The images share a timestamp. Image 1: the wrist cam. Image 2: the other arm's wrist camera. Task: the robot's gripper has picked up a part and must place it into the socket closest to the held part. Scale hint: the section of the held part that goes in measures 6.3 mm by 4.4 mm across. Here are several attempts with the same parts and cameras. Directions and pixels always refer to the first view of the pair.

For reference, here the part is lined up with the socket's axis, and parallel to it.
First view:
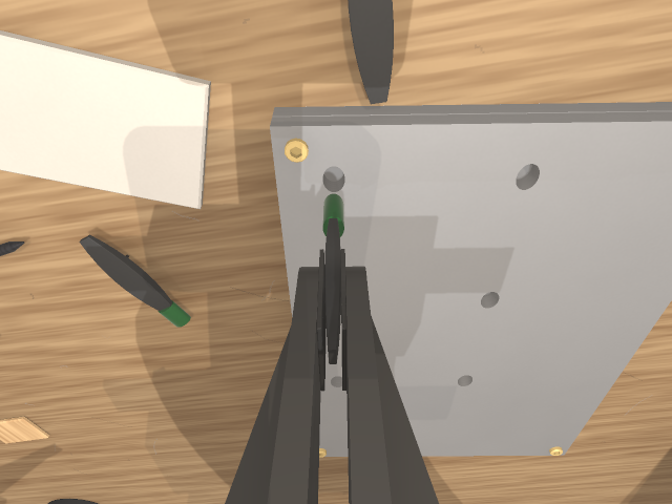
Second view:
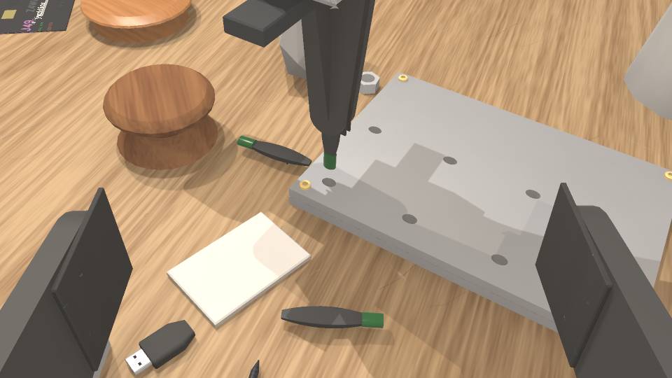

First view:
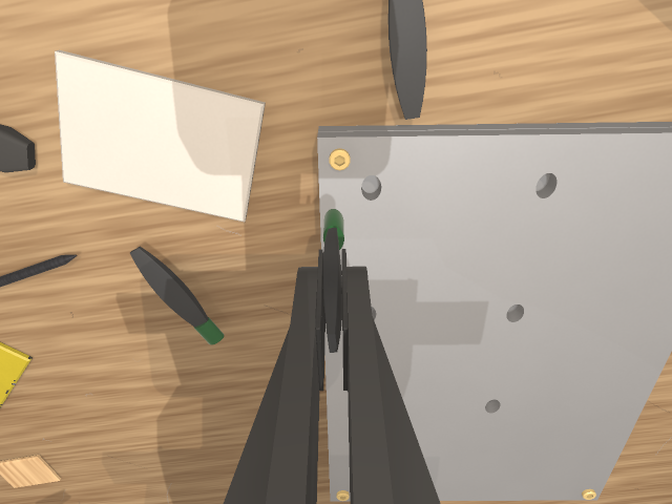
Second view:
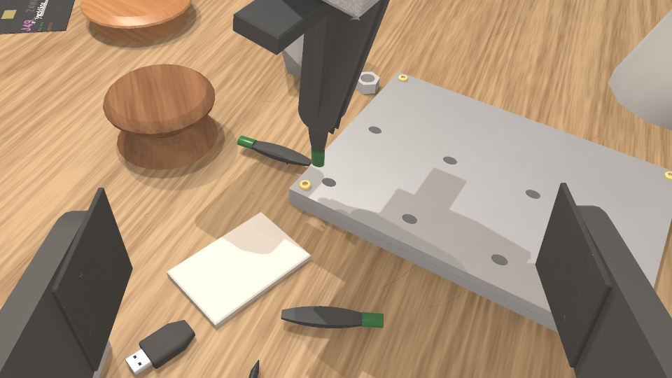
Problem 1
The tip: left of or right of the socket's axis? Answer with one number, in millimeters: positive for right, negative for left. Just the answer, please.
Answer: -9.7
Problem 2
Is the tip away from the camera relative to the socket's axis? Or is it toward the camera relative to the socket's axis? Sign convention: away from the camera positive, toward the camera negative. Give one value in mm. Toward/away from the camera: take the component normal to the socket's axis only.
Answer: -1.2
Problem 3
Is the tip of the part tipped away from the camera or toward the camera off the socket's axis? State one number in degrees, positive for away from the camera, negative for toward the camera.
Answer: 0
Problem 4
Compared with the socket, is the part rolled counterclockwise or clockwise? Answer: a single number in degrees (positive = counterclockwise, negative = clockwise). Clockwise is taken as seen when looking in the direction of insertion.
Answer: 5
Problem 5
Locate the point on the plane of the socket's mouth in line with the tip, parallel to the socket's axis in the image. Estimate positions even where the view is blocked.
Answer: (334, 186)
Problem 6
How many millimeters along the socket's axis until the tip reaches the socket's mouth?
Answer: 19.6 mm

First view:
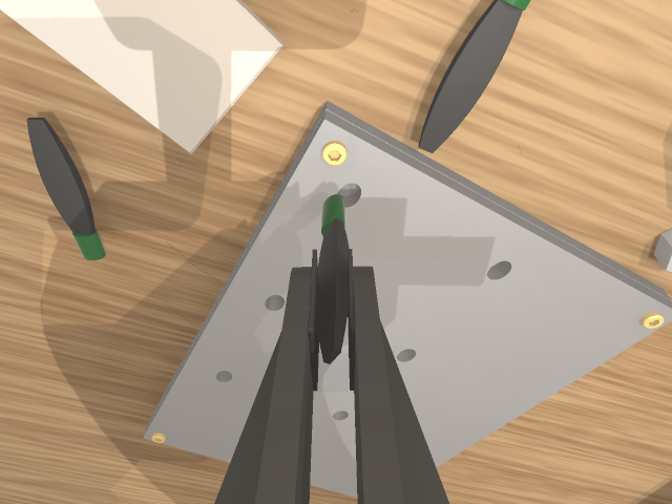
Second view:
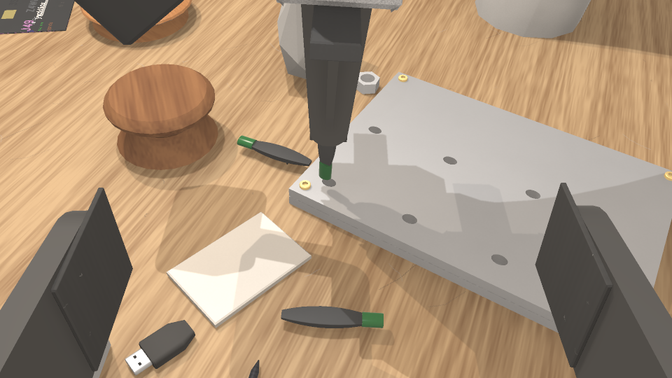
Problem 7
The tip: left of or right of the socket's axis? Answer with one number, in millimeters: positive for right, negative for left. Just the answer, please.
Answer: -3.4
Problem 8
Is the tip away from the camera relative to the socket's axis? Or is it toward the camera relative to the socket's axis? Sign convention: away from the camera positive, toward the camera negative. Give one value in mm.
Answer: -1.8
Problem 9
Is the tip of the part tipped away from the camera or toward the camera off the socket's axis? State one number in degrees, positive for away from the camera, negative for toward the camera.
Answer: -1
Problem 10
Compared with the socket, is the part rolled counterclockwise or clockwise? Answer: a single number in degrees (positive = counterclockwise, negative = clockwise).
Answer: 0
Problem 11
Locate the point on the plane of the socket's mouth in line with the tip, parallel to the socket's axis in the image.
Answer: (334, 188)
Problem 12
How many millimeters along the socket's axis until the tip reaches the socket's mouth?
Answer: 7.0 mm

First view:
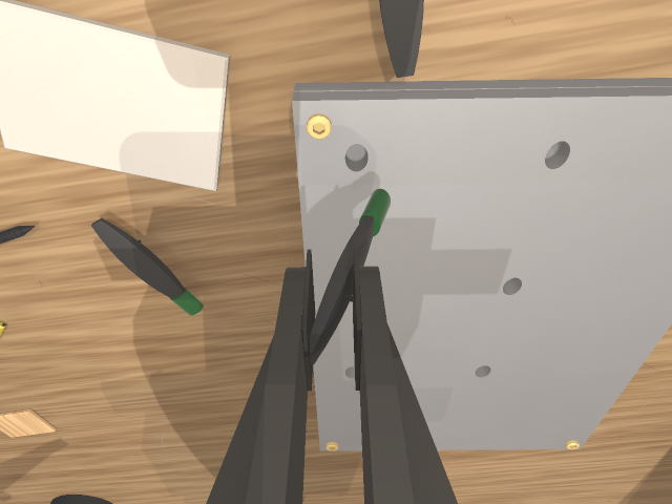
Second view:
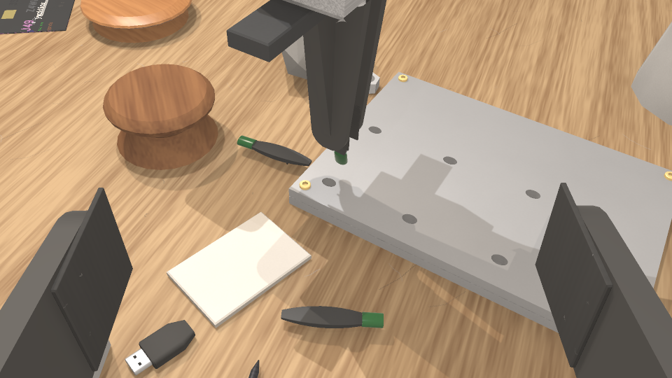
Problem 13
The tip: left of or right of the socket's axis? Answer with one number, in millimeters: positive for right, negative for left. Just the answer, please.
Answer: 4.4
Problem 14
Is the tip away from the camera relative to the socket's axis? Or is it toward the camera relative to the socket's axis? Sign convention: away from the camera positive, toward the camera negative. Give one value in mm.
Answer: 3.9
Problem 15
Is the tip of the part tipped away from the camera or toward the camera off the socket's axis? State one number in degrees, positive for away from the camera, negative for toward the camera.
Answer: -3
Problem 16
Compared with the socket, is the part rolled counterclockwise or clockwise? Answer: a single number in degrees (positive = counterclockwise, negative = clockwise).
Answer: 0
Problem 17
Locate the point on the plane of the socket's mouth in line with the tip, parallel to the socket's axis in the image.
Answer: (377, 170)
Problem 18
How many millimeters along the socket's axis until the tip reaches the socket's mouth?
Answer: 12.1 mm
